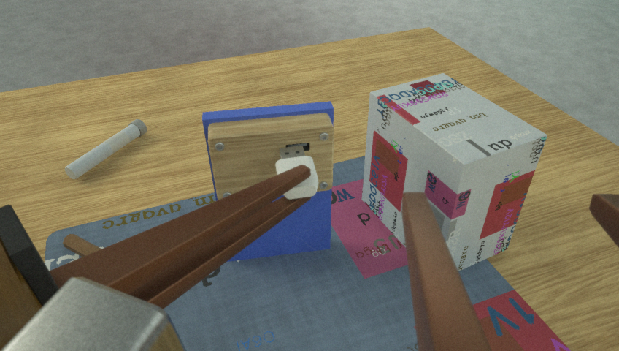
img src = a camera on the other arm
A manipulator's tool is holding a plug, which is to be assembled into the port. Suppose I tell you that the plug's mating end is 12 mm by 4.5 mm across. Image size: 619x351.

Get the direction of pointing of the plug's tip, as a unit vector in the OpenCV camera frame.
[-0.16, -0.60, 0.78]
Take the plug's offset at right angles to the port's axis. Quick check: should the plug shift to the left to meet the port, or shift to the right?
It should shift to the right.
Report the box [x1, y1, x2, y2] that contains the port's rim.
[285, 142, 309, 152]
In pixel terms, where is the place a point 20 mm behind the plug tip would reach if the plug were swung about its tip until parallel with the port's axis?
(296, 173)
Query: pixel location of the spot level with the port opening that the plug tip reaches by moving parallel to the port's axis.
(290, 148)
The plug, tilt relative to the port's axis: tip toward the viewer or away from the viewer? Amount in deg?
0.0°
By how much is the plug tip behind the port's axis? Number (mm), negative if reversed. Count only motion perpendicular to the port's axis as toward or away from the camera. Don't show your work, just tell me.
-0.8
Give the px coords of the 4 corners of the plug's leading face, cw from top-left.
(279, 147), (302, 145), (303, 152), (279, 155)
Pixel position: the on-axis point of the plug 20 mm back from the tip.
(296, 173)
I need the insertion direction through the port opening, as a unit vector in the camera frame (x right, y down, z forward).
[-0.16, -0.60, 0.78]
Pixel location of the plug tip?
(291, 150)
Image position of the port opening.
(297, 147)
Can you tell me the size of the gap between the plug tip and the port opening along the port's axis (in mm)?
1.9
